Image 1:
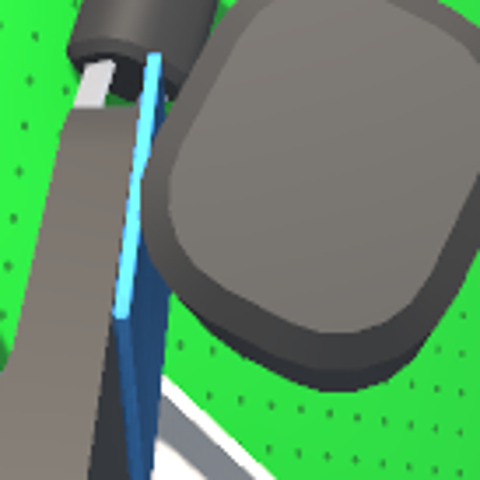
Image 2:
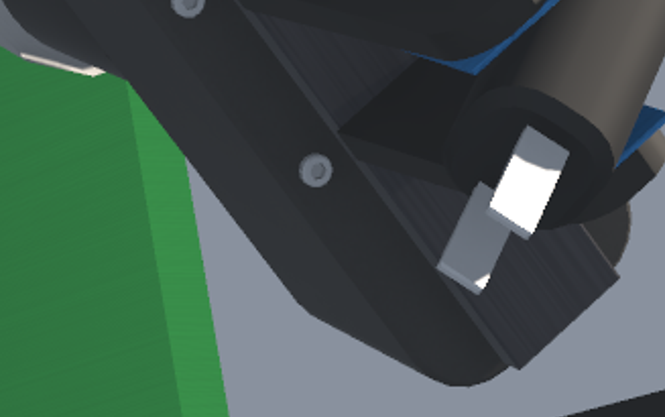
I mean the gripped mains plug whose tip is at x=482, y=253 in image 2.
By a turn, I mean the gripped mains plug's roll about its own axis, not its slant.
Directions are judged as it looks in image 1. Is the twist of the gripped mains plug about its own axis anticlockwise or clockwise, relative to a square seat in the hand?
Clockwise
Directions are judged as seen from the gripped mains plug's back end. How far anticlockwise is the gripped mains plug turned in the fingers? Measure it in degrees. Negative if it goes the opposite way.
-27
